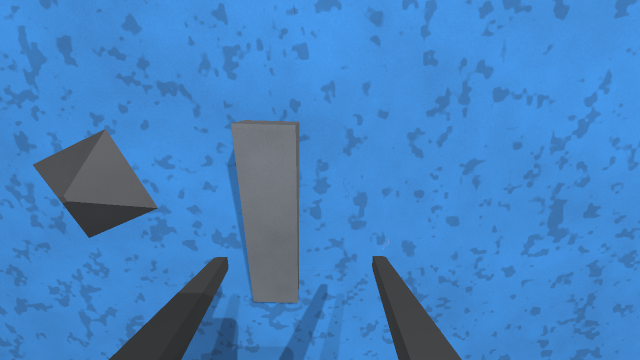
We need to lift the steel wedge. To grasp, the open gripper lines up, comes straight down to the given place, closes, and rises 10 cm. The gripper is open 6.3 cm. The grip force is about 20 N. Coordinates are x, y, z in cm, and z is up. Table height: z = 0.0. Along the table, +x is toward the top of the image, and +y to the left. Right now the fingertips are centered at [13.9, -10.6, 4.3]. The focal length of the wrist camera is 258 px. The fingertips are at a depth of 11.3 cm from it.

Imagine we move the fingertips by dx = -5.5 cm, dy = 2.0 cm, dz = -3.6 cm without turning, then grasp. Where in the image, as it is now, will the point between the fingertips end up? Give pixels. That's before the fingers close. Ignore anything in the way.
[275, 303]

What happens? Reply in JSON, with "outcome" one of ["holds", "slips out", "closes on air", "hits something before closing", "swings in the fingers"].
{"outcome": "closes on air"}
